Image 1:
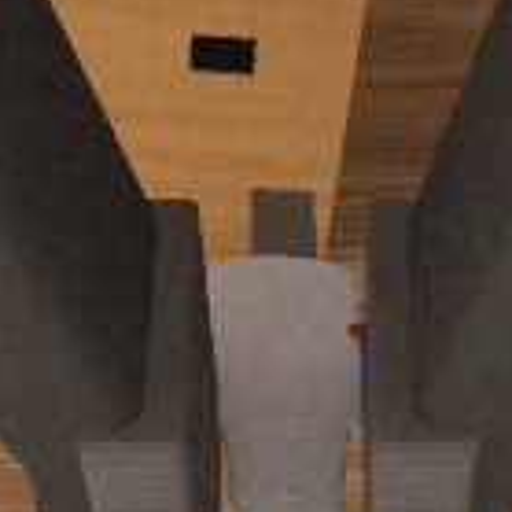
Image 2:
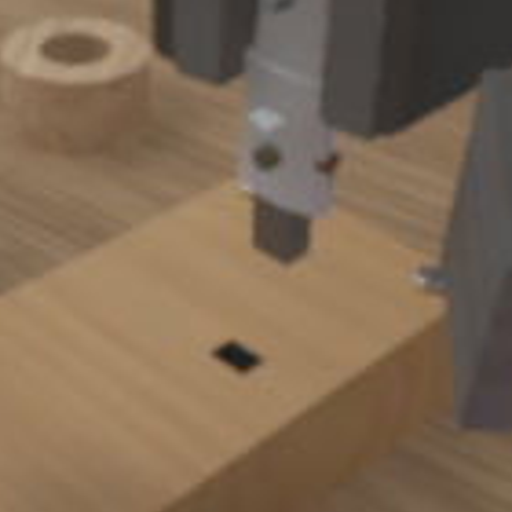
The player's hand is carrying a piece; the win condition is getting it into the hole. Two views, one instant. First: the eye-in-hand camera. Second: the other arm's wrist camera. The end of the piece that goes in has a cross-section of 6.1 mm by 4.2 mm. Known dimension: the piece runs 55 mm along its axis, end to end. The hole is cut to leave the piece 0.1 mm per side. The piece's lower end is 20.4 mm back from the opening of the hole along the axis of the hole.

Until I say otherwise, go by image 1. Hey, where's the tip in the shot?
(281, 203)
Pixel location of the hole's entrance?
(222, 55)
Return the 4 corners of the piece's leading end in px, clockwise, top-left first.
(251, 186), (314, 190), (309, 219), (248, 216)
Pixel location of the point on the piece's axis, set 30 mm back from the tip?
(287, 468)
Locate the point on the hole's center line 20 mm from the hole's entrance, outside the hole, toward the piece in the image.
(220, 199)
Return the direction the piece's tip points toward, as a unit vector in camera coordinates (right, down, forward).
[-0.04, -0.88, 0.47]
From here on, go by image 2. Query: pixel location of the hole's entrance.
(237, 356)
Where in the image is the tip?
(280, 250)
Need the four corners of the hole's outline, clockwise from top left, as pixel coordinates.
(209, 353), (231, 339), (265, 360), (242, 374)
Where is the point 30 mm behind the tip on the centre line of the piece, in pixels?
(294, 28)
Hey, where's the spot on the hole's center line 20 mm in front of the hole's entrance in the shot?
(244, 235)
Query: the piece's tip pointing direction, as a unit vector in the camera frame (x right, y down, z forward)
[-0.03, 0.76, 0.65]
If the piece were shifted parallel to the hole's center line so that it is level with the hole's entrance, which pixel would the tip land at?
(270, 375)
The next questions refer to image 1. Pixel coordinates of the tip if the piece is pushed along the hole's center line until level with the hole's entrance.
(279, 56)
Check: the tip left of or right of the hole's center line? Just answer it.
right
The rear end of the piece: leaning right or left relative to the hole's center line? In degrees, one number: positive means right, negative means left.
1
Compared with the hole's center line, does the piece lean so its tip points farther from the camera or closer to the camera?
closer
